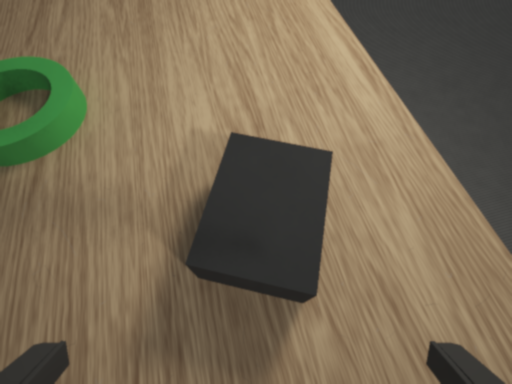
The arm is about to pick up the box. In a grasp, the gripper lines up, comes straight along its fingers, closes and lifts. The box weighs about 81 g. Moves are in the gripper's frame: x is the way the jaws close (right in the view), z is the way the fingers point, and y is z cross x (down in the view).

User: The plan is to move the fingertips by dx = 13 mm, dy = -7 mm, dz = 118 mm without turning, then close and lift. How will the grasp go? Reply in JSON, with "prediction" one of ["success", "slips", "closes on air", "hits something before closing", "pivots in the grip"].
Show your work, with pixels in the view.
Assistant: Open fingertips: [194, 215] and [342, 216]
Their height above the table: 16 mm
Way in: clear.
The fingers overlap it by 39 mm from their tips.
Width at the pads: 81 mm
Once gripped, the pads press on it about 10° from head-on.
Weight: about 81 g
Center of mass: [265, 214]
The pads can hold that.
Answer: {"prediction": "success"}
